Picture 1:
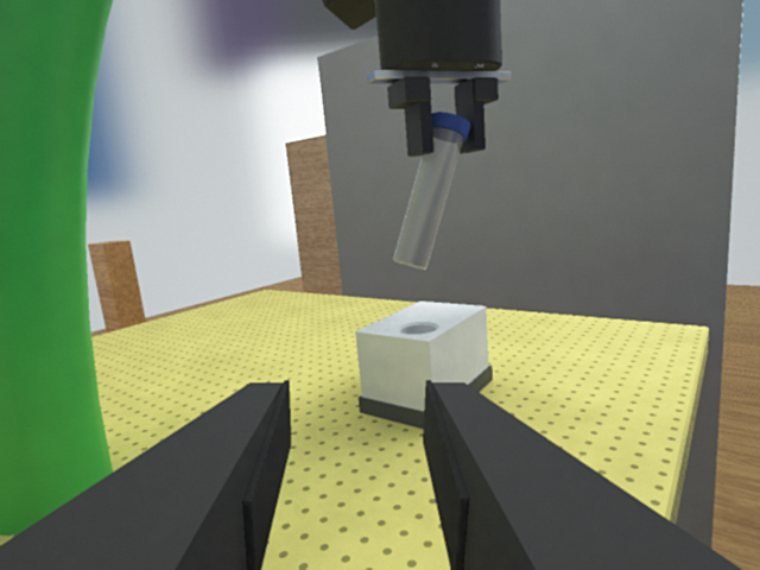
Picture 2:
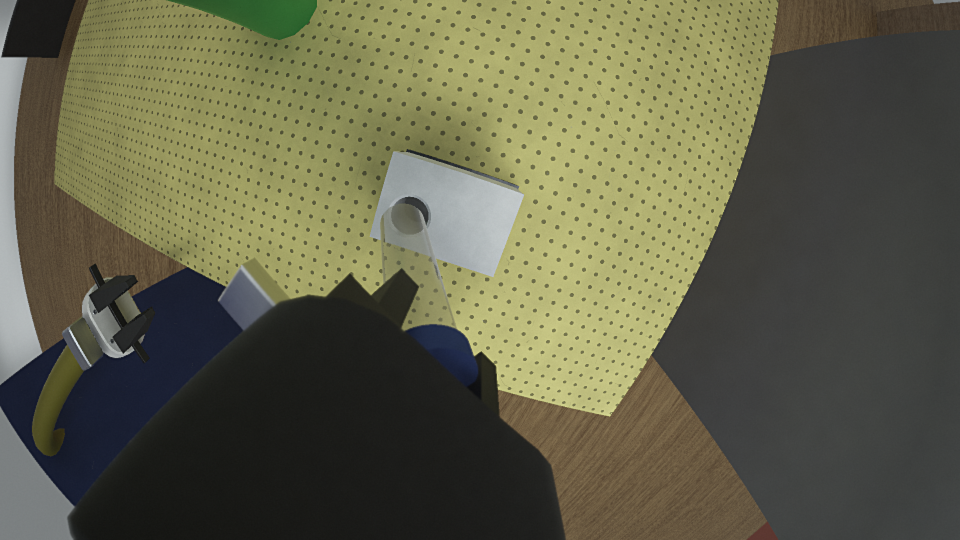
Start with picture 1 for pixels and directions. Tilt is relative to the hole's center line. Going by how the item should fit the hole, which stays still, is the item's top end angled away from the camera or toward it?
The top end is angled 11 degrees away from the camera.
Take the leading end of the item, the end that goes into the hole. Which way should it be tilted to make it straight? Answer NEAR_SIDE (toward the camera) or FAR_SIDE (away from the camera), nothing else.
FAR_SIDE
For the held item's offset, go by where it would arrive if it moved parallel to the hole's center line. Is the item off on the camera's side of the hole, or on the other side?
the other side
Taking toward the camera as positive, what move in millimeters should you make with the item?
6 mm
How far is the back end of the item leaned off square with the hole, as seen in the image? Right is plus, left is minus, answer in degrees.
20°
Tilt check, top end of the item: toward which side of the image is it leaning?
Right
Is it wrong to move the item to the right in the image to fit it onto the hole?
No
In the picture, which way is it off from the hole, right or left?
left
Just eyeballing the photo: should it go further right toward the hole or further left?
It should go further right.
